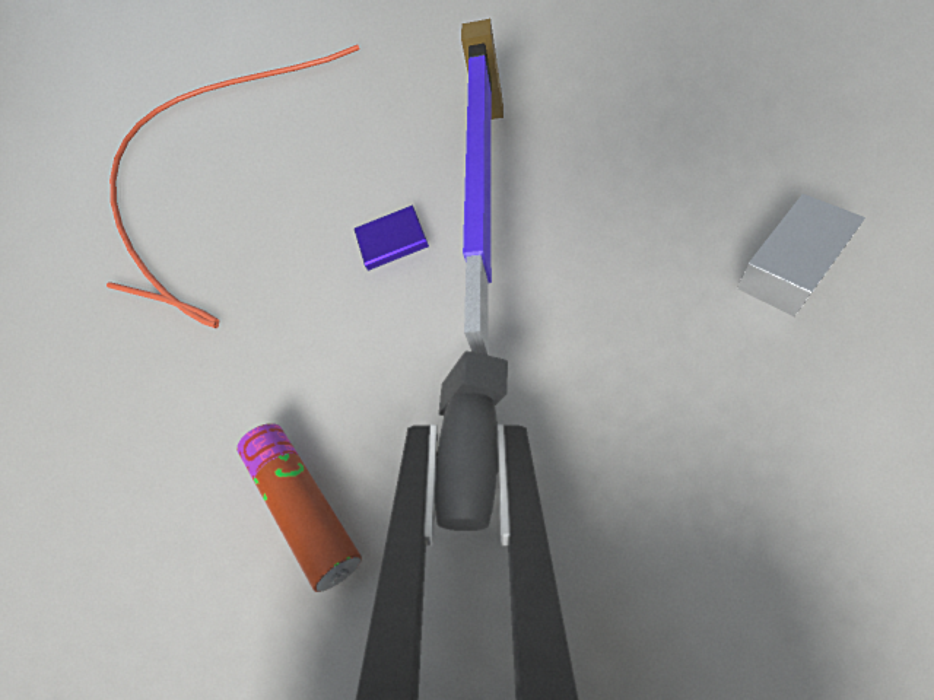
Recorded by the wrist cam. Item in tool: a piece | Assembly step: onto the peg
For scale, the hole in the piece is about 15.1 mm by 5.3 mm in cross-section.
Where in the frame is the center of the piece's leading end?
(473, 372)
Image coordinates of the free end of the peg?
(476, 344)
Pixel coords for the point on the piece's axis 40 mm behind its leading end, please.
(462, 522)
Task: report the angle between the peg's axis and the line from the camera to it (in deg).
61°
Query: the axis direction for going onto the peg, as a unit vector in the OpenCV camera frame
[0.02, -0.88, 0.47]
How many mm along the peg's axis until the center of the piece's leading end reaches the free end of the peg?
6.2 mm
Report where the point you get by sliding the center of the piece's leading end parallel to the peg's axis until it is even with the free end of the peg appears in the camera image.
(473, 352)
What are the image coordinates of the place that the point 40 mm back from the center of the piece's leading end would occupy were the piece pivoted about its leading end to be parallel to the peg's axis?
(470, 524)
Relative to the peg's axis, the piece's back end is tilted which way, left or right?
Left
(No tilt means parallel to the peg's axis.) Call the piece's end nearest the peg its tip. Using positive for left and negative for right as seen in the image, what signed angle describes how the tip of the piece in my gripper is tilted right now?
-3°
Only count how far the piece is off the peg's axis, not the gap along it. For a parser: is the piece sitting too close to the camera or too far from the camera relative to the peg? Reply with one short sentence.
It is too far from the camera.
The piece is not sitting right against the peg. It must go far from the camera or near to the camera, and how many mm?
Near to the camera, by 4.8 mm.
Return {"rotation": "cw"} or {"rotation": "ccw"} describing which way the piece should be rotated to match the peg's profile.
{"rotation": "ccw"}
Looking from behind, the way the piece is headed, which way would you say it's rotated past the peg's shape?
Clockwise.
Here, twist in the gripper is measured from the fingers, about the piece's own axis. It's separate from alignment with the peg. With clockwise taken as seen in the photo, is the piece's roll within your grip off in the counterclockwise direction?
No
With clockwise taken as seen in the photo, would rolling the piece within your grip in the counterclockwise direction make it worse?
No
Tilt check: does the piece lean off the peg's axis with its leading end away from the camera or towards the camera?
Away
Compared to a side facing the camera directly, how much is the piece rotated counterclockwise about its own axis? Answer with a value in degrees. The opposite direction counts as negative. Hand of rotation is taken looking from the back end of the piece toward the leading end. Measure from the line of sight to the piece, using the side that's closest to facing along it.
-18
